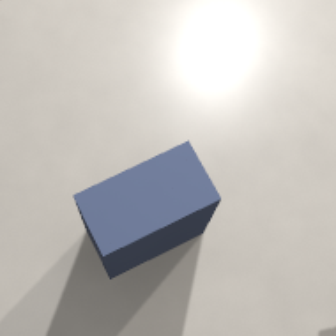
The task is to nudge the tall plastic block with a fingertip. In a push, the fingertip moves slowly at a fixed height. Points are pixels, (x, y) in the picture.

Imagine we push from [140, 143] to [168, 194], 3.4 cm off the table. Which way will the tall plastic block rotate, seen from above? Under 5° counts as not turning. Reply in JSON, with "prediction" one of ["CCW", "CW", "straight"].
{"prediction": "CW"}
